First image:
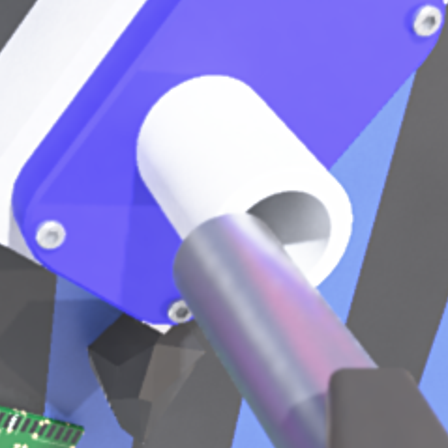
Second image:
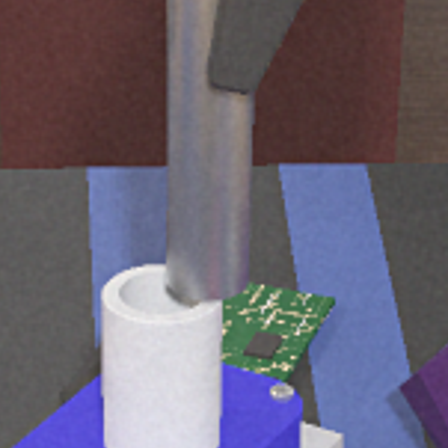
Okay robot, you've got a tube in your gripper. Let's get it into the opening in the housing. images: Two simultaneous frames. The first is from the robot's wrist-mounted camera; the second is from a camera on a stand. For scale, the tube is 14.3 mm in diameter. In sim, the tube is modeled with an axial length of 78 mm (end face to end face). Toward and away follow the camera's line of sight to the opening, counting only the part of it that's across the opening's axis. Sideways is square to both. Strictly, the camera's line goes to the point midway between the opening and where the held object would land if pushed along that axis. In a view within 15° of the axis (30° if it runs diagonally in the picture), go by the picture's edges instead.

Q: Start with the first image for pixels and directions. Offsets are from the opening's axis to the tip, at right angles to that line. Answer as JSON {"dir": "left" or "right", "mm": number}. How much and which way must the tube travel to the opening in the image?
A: {"dir": "right", "mm": 7.3}
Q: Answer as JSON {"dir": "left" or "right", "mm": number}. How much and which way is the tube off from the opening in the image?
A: {"dir": "left", "mm": 7.3}
